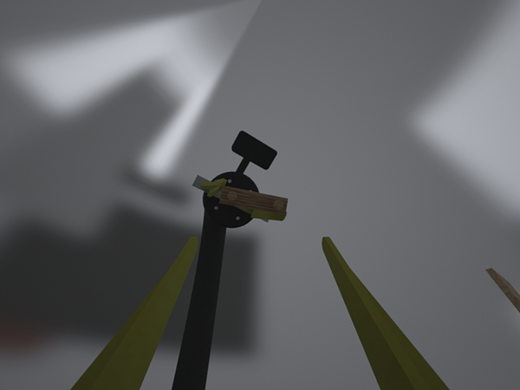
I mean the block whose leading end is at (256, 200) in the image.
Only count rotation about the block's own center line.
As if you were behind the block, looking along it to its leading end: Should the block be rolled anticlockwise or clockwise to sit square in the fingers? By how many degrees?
anticlockwise, 16 degrees
